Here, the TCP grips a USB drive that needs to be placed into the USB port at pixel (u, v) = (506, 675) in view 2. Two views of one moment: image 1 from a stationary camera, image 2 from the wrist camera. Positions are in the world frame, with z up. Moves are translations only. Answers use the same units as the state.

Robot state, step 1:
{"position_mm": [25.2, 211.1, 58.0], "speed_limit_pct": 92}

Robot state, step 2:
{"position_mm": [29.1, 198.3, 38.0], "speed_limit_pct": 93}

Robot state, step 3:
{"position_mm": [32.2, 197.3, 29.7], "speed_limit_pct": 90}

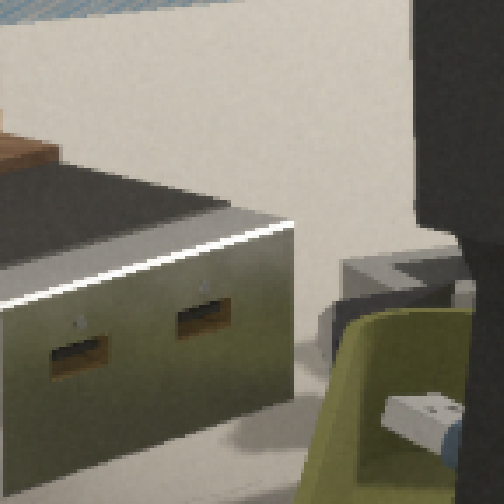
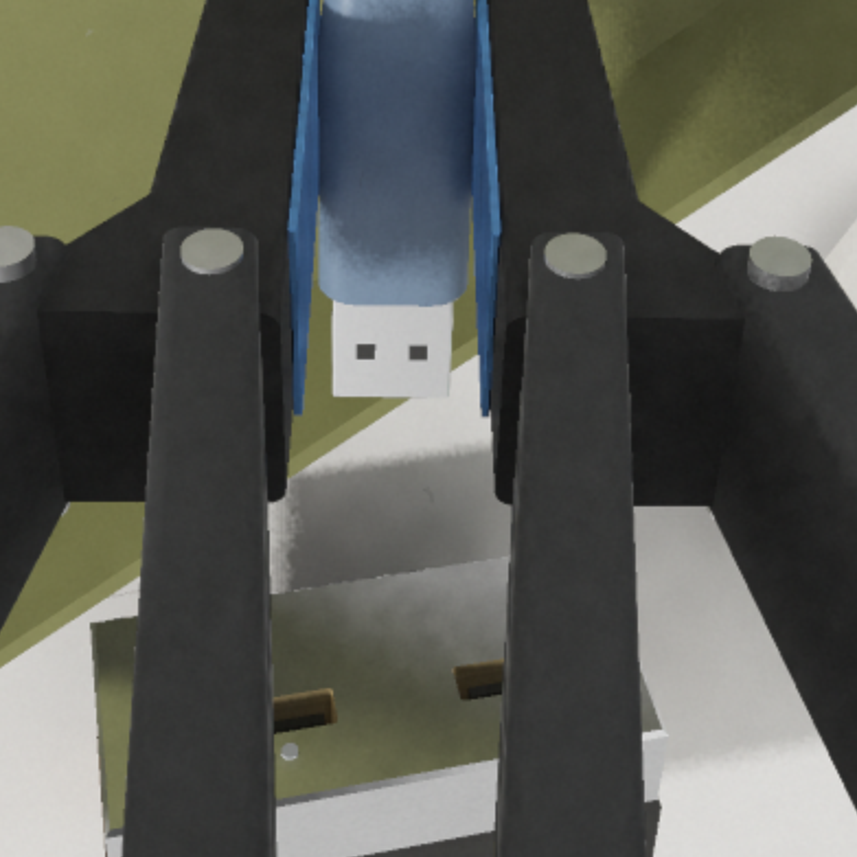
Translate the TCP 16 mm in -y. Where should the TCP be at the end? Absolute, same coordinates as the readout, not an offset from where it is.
[32.2, 181.3, 29.7]
